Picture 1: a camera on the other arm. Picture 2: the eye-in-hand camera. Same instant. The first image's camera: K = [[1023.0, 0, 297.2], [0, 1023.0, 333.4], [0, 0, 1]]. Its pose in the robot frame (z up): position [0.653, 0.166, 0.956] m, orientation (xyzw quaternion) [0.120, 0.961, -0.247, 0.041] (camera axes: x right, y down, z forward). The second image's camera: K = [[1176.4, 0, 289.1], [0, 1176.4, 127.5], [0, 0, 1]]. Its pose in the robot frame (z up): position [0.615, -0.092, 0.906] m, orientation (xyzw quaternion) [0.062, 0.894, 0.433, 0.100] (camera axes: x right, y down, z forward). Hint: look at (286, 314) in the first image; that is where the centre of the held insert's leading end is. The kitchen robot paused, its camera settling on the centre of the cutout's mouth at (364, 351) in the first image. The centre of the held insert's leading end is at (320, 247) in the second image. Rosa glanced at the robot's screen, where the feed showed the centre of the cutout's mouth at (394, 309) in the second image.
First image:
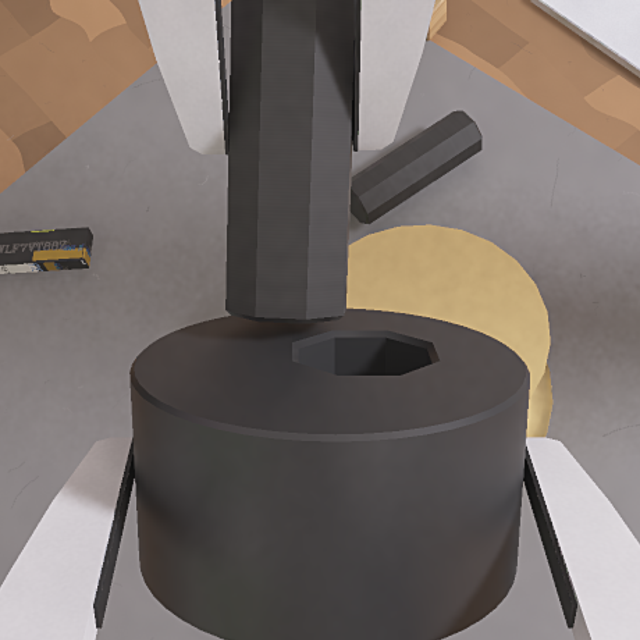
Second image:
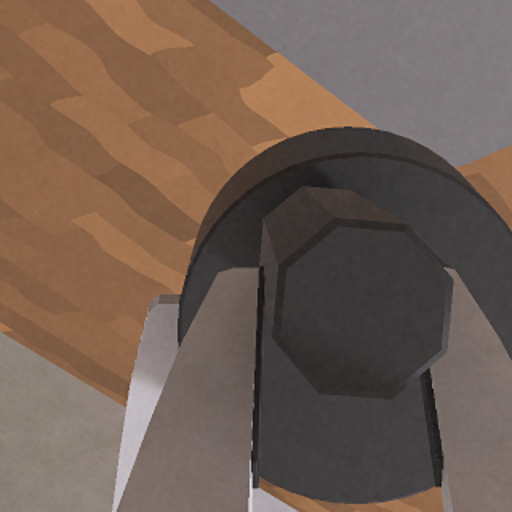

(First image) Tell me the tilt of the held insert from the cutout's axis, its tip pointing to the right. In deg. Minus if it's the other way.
-2
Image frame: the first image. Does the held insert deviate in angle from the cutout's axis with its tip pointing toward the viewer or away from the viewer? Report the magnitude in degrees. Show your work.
If it were straight, the held insert would be seen about 74° from end-on
It's seen about 81° from end-on
Its rear end leans 81 - 74 = 7° away from the viewer, so its tip points toward the viewer
=> Toward, 7 degrees
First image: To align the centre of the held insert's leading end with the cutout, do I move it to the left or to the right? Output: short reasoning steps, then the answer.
Tip at (286, 314), cutout at (364, 351)
Gap along the axis ≈ 3.0 mm
Pushed straight in, it lands at (286, 330)
Its miss has a component of 77.5 px to the left
Scale that way ≈ 5.82 px/mm
Offset = 77.5 / 5.82 = 13.3 mm
=> Right
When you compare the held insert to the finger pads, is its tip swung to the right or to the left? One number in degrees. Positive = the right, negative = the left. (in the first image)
-3
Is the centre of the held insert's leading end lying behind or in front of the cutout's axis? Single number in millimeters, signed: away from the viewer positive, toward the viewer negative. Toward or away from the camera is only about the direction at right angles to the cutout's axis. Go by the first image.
11.4
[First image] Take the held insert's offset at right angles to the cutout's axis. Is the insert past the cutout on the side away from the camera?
Yes
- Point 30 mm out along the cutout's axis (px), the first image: (367, 170)
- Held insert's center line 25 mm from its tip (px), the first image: (290, 171)
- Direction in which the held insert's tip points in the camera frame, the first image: [-0.03, 0.98, 0.17]
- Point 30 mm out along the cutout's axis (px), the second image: (415, 366)
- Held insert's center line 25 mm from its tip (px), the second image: (333, 266)
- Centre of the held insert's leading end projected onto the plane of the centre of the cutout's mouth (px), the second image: (320, 243)
